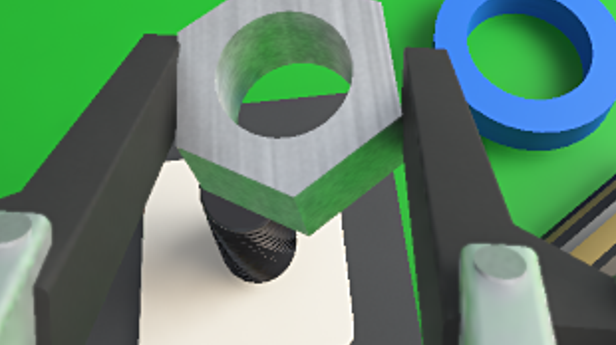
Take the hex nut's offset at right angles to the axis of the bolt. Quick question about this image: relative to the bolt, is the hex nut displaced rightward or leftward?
It's displaced rightward.

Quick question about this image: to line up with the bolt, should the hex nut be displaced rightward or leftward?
It should be displaced leftward.

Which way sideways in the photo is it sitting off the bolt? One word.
right

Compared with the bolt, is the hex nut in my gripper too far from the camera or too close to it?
It's too close to the camera.

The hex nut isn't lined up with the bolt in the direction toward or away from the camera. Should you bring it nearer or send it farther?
Farther

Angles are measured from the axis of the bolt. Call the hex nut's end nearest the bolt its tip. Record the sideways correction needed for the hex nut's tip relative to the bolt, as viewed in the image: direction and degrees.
Left, 5°

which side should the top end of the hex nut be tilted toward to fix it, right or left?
right

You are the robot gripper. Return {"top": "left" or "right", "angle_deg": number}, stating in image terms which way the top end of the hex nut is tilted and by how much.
{"top": "left", "angle_deg": 5}
